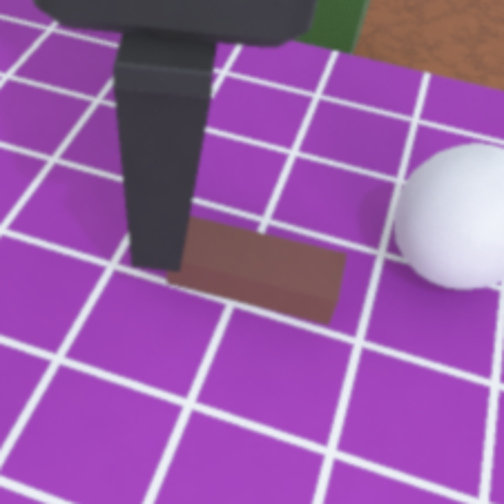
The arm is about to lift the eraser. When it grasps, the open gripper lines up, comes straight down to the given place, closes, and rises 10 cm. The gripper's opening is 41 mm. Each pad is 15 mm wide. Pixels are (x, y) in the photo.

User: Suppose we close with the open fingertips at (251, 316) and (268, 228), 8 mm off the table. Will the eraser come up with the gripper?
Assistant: Yes
